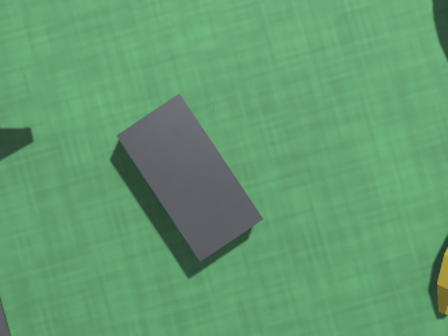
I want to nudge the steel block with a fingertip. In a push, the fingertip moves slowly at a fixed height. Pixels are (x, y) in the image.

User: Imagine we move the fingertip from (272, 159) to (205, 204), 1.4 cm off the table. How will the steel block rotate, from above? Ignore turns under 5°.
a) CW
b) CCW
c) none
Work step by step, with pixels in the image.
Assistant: In the image, it goes mostly left.
The center of mass is at (189, 175).
The push's line passes below the center of mass.
Pushing left, below the center of mass, turns it clockwise.
Answer: a
